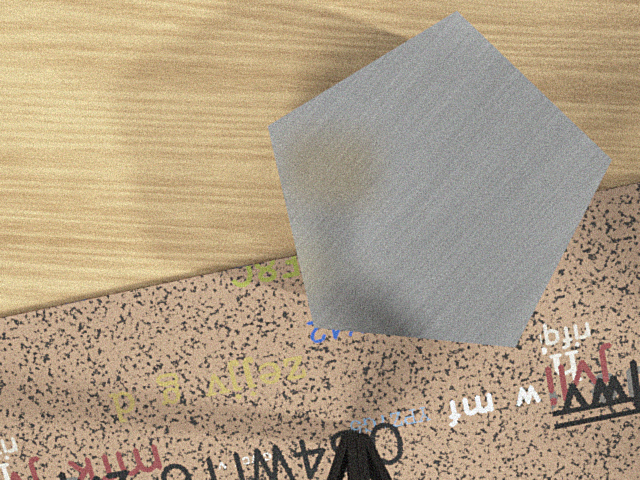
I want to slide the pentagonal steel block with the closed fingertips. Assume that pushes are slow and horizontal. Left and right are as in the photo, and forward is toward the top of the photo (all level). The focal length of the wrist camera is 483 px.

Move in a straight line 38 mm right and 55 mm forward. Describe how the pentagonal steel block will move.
It slides, and turns counterclockwise by about 20° (seen from above).

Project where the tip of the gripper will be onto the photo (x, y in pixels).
(485, 271)

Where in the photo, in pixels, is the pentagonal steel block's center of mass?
(420, 195)
